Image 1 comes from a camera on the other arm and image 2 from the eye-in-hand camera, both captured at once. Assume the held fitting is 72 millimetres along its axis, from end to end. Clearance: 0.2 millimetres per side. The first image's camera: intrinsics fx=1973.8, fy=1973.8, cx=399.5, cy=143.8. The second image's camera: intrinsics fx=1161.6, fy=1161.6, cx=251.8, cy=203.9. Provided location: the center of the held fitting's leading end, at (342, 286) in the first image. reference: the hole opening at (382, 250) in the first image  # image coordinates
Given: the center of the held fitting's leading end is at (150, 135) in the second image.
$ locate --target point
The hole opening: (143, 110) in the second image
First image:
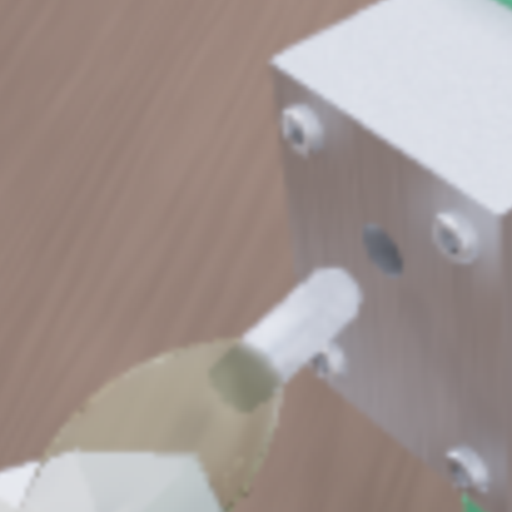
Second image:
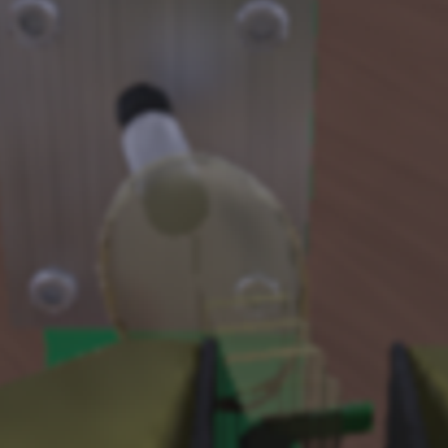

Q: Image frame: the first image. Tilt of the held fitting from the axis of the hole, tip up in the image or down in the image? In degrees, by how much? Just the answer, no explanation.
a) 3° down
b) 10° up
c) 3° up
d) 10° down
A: b

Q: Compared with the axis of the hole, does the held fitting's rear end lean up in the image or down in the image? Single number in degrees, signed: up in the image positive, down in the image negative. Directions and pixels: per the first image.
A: -10

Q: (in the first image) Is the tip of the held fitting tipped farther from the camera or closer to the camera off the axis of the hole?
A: farther

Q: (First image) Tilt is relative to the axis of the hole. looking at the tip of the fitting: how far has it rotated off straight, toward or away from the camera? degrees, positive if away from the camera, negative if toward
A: +10°

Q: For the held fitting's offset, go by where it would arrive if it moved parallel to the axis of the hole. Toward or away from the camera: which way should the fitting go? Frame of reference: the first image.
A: Away from the camera

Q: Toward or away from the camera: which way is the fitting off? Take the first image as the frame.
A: Toward the camera

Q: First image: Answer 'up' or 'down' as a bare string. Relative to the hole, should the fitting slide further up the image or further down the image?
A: up

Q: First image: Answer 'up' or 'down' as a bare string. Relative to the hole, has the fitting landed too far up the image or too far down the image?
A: down
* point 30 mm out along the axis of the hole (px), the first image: (137, 397)
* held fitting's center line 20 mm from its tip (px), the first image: (212, 408)
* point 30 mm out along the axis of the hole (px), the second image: (108, 245)
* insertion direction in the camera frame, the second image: [0.01, -0.44, 0.90]
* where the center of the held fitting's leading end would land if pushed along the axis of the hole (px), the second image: (155, 112)
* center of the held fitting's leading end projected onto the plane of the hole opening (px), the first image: (390, 258)
